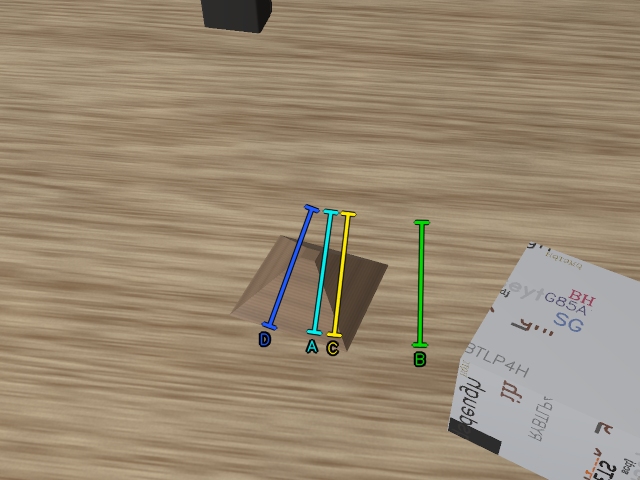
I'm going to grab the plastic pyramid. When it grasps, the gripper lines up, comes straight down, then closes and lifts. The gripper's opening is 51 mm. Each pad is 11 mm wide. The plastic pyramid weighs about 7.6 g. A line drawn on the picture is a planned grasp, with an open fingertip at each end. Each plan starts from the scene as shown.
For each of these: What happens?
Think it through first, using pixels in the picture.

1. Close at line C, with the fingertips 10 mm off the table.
Open fingertips: (334, 334) and (348, 213)
Way in: clear.
The fingers overlap it by 5 mm from their tips.
They meet a corner or a slope.
That's too steep for friction to hold.
Answer: It slips out of the fingers as they lift.

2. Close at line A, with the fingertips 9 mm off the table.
Open fingertips: (314, 332) and (330, 212)
Way in: clear.
The fingers overlap it by 6 mm from their tips.
They meet a corner or a slope.
That's too steep for friction to hold.
Answer: It slips out of the fingers as they lift.
